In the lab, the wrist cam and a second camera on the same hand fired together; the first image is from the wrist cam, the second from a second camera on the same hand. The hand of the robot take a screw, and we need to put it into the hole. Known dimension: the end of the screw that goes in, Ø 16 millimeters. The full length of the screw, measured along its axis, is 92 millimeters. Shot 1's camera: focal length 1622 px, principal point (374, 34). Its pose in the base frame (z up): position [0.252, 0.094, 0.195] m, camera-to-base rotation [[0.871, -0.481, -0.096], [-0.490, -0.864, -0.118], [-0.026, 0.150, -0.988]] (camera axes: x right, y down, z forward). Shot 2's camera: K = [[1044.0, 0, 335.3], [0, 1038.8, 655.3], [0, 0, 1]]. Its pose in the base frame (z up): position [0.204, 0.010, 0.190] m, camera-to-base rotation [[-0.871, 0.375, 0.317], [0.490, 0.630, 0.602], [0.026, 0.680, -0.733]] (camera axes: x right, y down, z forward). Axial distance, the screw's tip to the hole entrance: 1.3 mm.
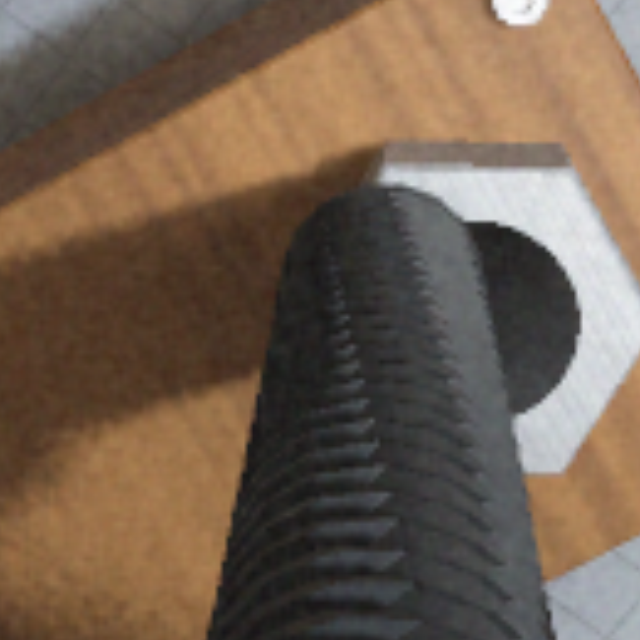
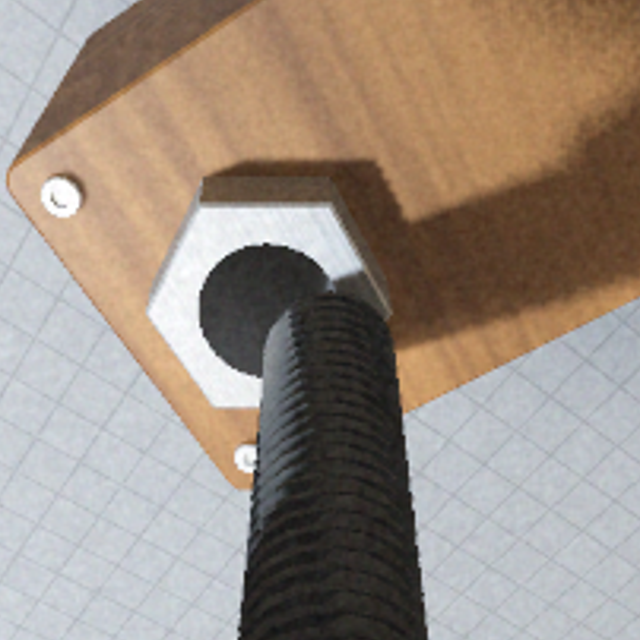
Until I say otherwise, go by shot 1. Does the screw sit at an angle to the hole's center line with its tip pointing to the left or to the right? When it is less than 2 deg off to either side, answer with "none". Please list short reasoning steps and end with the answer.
Tip at (383, 277)
30 mm back along its center line: (381, 433)
If it were straight, that would be at (372, 427)
The difference has a component of 8.7 px to the right
At about 16.68 px/mm, that's 8.7 / 16.68 = 0.5 mm
Its rear end leans asin(0.5 / 30) = 1° that way, so its tip points to the left
Answer: none

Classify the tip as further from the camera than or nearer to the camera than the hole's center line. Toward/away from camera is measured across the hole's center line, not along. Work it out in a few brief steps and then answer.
Shot 1: tip at (383, 277), hole at (474, 323)
Shot 2: tip at (329, 351), hole at (268, 314)
Let g be the gap along the axis, d the offset away from shot 1's camera, and s the offset to the right in shot 1
s ≈ -7.1 mm
In shot 1 it looks -4.2 mm out along the axis: 0.32 g + 0.94 d + 0.08 s = -4.2
In shot 2 it looks 3.7 mm out along the axis: 0.42 g - 0.9 d + 0.1 s = 3.7
Solving: g = 1.3 mm, d = -4.3 mm
Answer: nearer

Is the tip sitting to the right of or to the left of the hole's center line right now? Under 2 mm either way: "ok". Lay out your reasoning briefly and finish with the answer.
Tip at (383, 277), hole at (474, 323)
Gap along the axis ≈ 1.3 mm
Pushed straight in, it lands at (383, 272)
Its miss has a component of 89.3 px to the left
Scale that way ≈ 12.65 px/mm
Offset = 89.3 / 12.65 = 7.1 mm
Answer: left
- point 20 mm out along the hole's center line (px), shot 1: (484, 421)
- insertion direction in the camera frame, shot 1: [0.03, -0.15, 0.99]
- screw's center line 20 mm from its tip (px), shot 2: (330, 436)
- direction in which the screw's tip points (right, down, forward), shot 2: [-0.01, -0.67, 0.74]
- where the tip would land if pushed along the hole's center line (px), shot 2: (329, 346)

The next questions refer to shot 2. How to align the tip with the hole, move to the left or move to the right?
left

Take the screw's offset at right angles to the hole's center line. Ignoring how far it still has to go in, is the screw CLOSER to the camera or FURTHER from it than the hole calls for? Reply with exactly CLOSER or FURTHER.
FURTHER

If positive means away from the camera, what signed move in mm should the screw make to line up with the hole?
-4.0 mm
